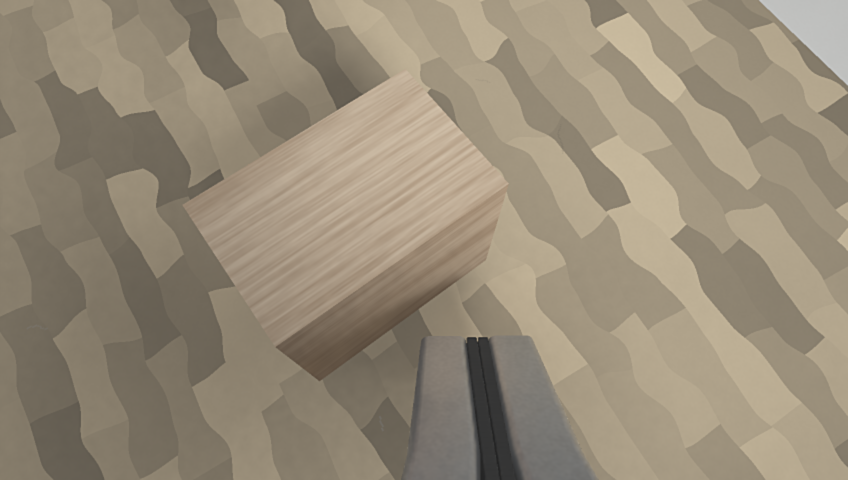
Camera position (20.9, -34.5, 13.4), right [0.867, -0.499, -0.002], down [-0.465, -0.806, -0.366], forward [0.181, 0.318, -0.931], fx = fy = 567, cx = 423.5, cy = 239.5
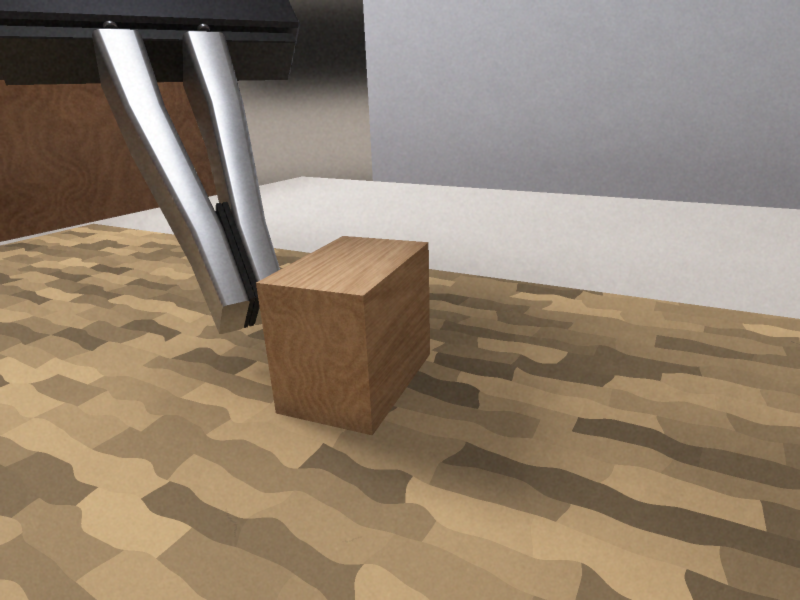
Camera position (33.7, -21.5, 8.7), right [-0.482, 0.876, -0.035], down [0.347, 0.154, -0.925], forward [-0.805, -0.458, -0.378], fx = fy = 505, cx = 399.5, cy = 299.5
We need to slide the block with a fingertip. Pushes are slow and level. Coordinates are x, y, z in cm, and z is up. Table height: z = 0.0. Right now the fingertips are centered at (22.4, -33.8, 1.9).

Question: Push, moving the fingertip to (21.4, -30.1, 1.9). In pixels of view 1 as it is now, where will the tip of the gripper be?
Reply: (342, 259)

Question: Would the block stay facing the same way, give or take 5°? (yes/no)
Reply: no

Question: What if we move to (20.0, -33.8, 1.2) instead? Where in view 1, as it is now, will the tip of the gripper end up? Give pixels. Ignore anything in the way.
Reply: (370, 452)
